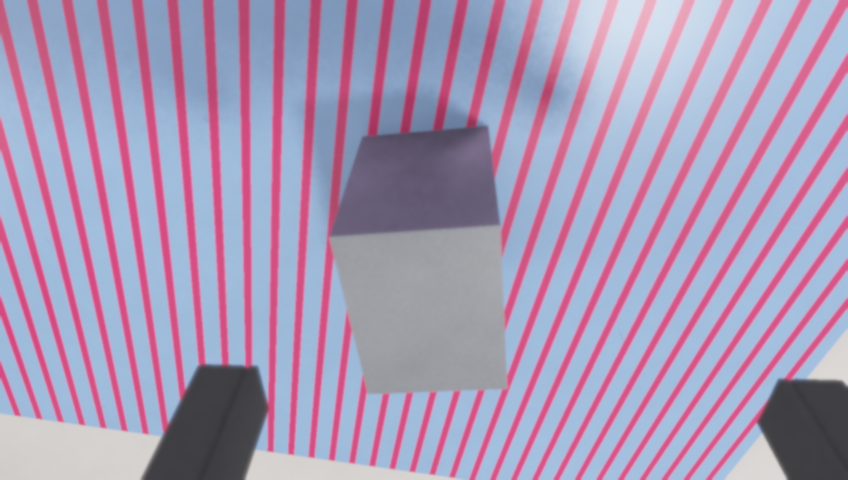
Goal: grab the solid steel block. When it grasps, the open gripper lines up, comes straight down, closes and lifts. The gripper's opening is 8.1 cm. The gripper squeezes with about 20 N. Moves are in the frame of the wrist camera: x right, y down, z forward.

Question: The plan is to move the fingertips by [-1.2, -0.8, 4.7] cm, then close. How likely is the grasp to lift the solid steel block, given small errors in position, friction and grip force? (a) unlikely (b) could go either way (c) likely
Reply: b

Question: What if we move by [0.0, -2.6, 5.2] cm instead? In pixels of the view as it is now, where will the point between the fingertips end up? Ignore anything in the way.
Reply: [478, 237]

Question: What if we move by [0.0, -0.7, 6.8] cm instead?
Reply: [473, 302]

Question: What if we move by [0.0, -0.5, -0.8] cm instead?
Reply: [518, 372]
